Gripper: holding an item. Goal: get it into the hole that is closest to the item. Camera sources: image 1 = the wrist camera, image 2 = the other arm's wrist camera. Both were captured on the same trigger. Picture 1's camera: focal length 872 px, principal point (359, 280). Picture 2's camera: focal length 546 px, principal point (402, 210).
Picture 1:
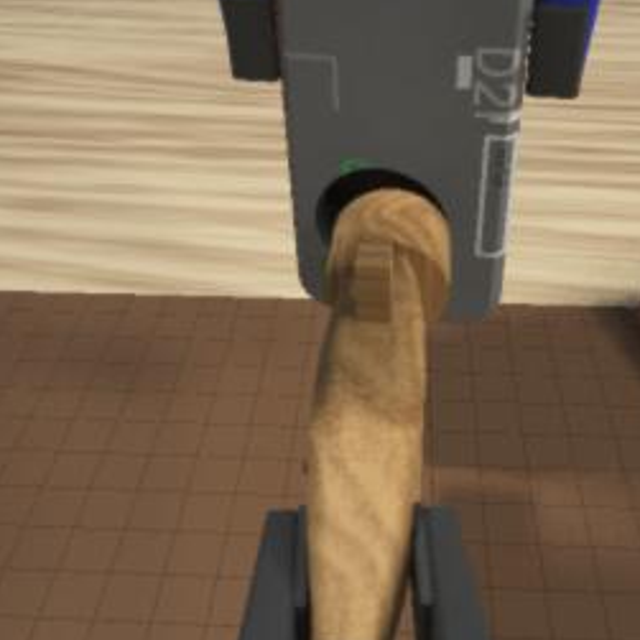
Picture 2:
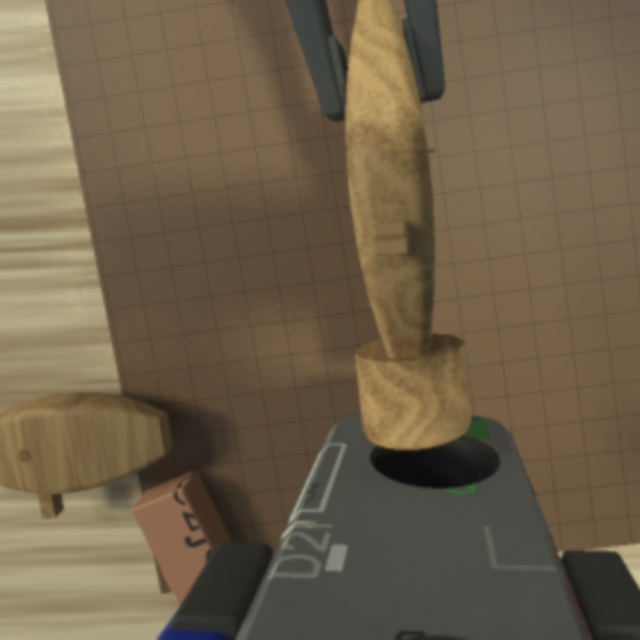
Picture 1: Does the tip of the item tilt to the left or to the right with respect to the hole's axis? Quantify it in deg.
6 degrees left
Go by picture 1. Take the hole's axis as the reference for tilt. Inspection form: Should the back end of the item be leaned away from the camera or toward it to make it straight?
The back end should be leaned 2° away from the camera.
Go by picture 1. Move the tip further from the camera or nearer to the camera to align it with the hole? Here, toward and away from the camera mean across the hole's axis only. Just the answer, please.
further
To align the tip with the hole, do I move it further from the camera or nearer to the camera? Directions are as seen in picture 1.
further
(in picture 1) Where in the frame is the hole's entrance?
(380, 225)
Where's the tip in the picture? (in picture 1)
(392, 235)
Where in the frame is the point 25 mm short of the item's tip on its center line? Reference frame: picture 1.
(382, 326)
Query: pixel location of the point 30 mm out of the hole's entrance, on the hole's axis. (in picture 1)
(350, 329)
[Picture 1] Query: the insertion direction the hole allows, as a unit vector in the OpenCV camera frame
[0.19, -0.64, 0.75]
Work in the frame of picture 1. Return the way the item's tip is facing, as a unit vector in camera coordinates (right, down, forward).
[0.09, -0.64, 0.76]
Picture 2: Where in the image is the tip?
(417, 426)
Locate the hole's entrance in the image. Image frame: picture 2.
(434, 456)
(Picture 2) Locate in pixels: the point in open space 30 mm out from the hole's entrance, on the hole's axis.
(435, 309)
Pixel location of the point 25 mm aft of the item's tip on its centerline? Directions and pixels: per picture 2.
(405, 301)
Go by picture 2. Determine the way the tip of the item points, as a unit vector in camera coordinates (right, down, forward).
[0.10, 1.00, -0.01]
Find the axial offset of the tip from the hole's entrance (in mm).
7
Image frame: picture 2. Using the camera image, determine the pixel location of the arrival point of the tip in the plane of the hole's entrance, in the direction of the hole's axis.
(417, 463)
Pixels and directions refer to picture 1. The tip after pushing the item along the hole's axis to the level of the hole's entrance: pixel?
(398, 212)
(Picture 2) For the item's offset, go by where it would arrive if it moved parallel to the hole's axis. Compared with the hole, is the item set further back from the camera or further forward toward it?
Further forward
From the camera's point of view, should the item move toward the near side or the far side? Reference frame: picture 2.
Toward the far side.
